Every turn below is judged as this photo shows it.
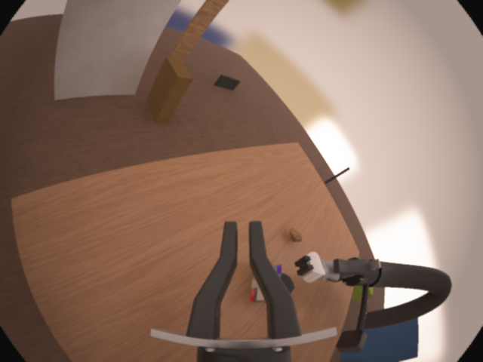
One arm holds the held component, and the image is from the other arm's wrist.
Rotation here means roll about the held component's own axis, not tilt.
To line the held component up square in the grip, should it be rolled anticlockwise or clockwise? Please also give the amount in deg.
18° clockwise
